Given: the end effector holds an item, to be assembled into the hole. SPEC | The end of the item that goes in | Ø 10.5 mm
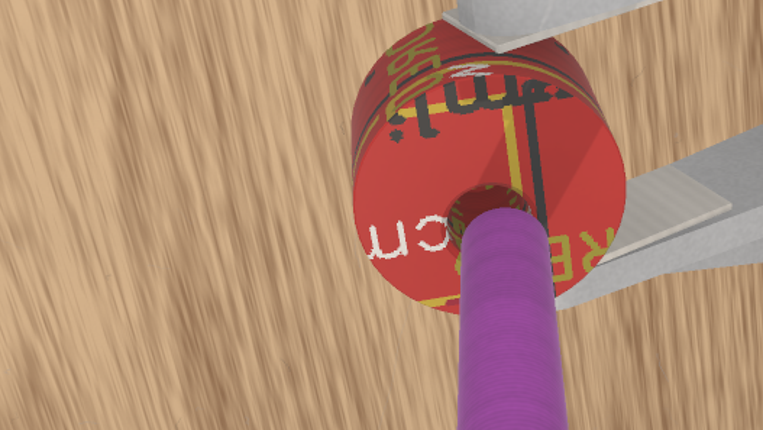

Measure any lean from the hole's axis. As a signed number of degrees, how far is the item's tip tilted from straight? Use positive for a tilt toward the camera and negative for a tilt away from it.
-3°
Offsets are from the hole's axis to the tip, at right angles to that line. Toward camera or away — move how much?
1 mm away from the camera.
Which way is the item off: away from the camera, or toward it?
toward
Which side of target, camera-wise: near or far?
Near.
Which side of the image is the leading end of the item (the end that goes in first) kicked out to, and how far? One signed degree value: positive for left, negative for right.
-5°
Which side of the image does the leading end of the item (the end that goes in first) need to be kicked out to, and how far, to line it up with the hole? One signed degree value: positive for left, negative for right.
5°
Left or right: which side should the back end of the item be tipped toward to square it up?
Right
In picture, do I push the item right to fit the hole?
No
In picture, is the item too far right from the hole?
Yes
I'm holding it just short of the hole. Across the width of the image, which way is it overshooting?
To the right.
